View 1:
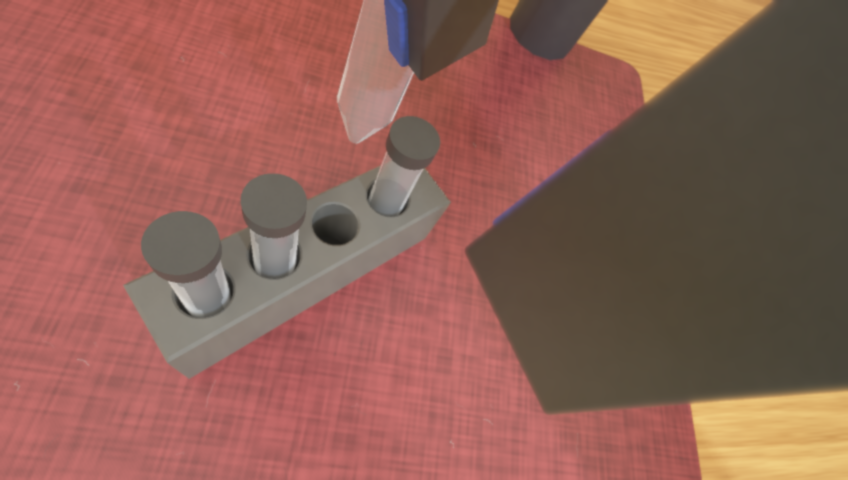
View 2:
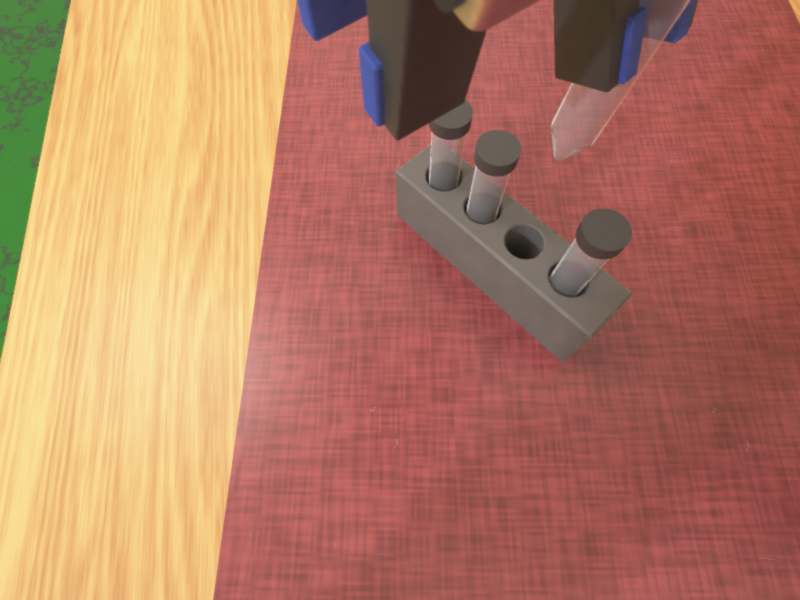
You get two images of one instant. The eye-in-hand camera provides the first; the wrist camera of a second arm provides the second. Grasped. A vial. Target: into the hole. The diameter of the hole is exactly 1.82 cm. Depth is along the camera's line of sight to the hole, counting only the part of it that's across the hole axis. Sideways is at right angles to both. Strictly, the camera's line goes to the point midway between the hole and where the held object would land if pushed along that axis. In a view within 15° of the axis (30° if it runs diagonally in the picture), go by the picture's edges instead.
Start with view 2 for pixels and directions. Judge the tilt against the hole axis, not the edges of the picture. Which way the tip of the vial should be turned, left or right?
It should be turned to the right.

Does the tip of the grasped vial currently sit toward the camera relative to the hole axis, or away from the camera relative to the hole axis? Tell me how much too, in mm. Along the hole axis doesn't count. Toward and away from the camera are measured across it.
away, 0.4 mm

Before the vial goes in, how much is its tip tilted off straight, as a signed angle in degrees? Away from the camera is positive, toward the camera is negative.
+2°

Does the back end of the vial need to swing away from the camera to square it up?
Yes

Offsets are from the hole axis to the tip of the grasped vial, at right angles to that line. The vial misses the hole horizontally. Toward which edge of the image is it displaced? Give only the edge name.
left

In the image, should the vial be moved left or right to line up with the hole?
Right
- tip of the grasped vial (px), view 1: [354, 137]
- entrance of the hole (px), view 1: [335, 223]
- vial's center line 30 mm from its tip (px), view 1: [384, 54]
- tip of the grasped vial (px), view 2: [559, 156]
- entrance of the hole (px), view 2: [524, 241]
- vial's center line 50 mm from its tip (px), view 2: [633, 28]
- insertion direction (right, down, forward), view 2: [0.02, 0.38, 0.93]
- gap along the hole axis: 57.5 mm
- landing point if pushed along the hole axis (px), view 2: [521, 239]
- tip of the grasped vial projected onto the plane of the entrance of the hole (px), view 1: [332, 225]
